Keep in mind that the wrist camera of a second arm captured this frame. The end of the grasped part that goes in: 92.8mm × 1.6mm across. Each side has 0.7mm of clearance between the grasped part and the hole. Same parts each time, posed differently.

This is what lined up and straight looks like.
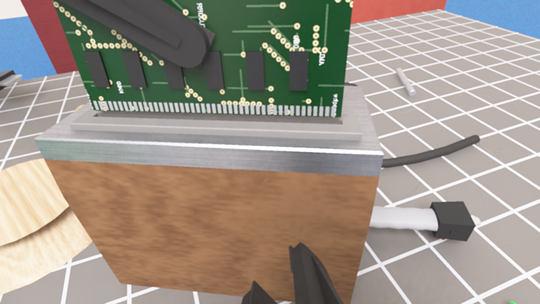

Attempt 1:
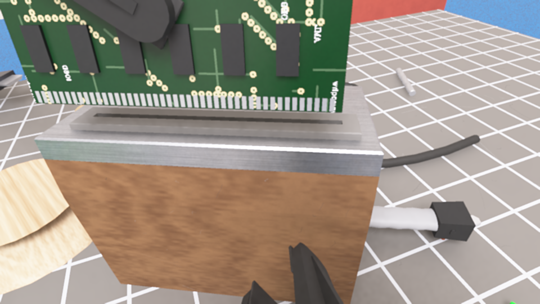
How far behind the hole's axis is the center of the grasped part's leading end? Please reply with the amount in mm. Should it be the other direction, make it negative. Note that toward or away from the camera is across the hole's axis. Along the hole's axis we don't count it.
-17.8
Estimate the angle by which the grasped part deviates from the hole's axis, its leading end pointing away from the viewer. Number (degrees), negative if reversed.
-5
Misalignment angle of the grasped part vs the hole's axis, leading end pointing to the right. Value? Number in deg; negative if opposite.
-2
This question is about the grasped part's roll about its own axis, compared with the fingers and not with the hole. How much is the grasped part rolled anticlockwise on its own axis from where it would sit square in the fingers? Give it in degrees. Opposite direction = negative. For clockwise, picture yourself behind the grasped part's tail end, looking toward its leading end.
0
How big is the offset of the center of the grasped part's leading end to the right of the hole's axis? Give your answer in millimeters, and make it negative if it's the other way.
-9.6
